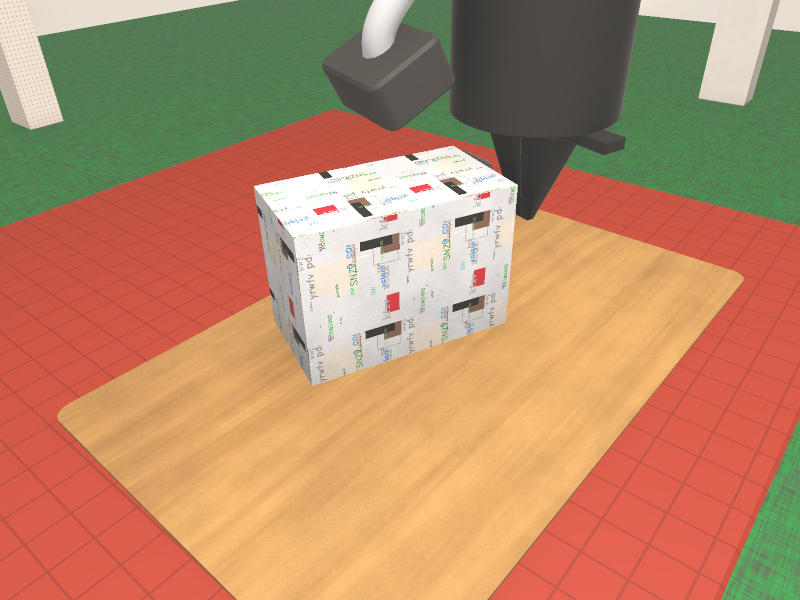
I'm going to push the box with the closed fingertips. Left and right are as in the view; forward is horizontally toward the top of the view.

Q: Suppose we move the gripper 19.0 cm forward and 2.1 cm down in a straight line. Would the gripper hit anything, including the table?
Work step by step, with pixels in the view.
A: Path of the gripper's tip: [522, 216] to [484, 136]
Height above the table: 5.3 cm to 3.1 cm
Nothing is in the way.
Answer: No
